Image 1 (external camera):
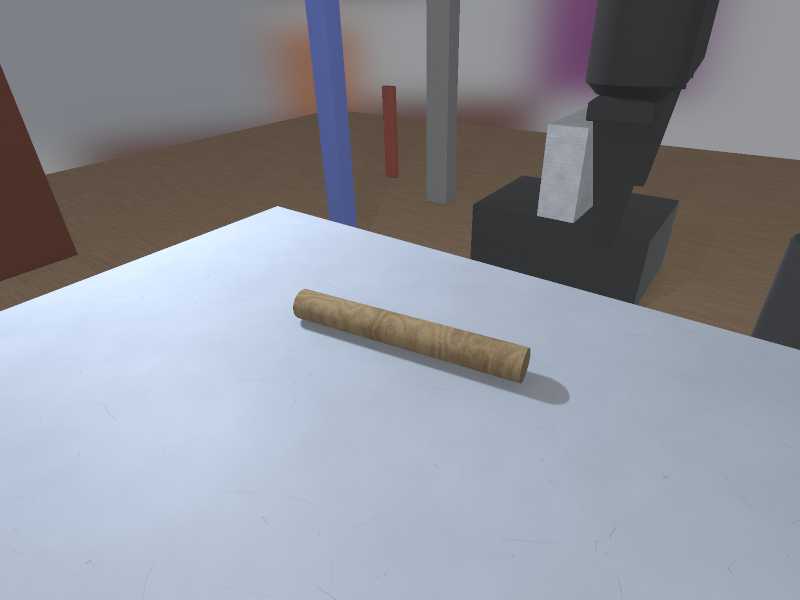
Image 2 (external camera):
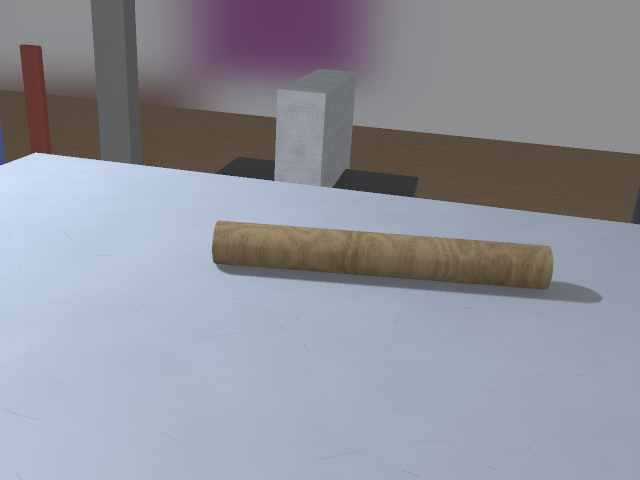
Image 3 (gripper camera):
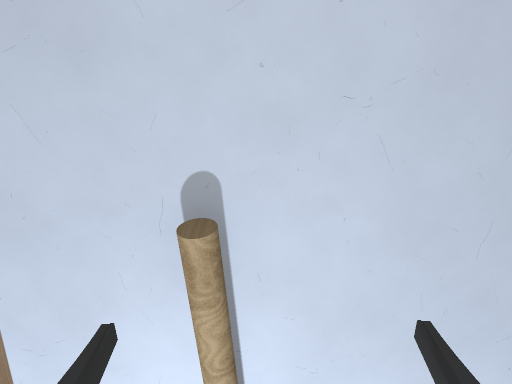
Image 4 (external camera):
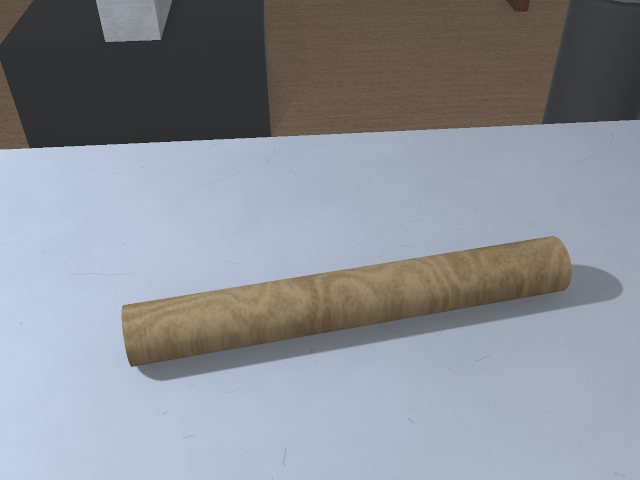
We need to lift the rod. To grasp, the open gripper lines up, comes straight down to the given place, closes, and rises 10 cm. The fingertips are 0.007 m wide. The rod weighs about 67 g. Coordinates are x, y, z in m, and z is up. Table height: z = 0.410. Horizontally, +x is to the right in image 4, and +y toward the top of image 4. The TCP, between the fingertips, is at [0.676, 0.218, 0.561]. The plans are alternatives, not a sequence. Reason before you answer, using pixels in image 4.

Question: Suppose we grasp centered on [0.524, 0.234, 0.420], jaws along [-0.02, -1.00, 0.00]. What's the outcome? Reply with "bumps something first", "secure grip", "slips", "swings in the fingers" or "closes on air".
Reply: Open fingertips: [352, 371] and [348, 238]
Their height above the table: 0.010 m
Way in: clear.
The fingers overlap it by 0.016 m from their tips.
Width at the pads: 0.028 m
Once gripped, the pads press on it about 15° from head-on.
Weight: about 67 g
Center of mass: [353, 297], 0.002 m horizontally from the middle of where it's gripped
The pads can hold that.
Answer: secure grip

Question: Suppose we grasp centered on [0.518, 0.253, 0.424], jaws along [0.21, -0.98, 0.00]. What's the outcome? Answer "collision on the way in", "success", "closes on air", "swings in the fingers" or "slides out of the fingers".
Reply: Open fingertips: [317, 211] and [358, 328]
Their height above the table: 0.014 m
Way in: clear.
The fingers overlap it by 0.013 m from their tips.
Width at the pads: 0.026 m
Once gripped, the pads press on it about 5° from head-on.
Weight: about 67 g
Center of mass: [353, 297], 0.003 m horizontally from the middle of where it's gripped
The pads can hold that.
Answer: success
